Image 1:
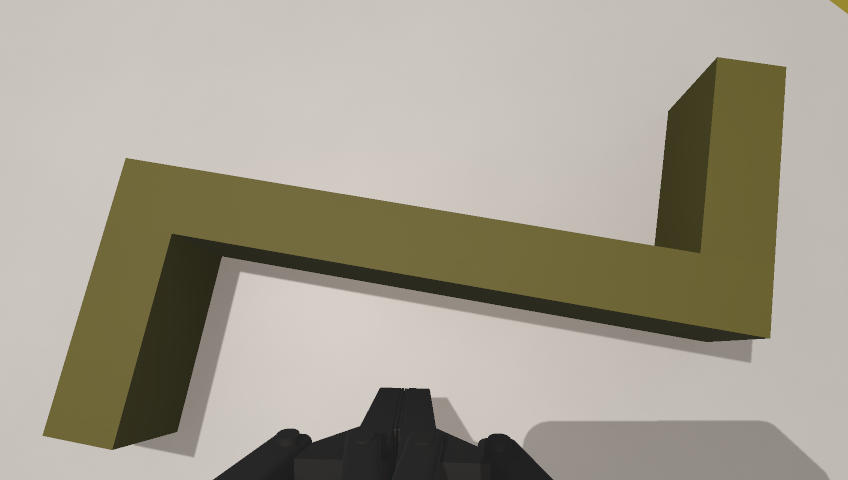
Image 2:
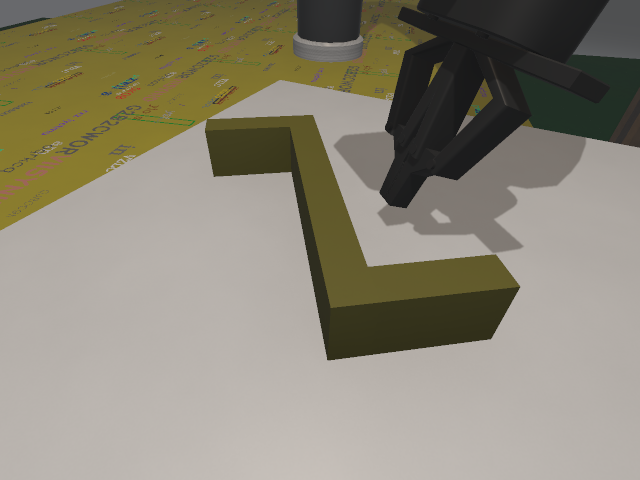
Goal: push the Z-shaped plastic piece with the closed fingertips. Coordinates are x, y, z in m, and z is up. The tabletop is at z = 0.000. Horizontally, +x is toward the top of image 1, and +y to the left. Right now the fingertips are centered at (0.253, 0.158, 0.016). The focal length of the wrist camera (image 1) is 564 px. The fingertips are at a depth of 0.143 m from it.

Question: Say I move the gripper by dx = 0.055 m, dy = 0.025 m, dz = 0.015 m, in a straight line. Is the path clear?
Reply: No

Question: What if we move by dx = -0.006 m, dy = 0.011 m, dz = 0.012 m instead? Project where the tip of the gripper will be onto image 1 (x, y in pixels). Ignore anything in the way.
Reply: (354, 442)

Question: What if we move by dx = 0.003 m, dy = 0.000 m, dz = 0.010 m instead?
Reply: (401, 401)

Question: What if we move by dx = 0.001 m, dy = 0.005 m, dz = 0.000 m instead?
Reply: (384, 405)
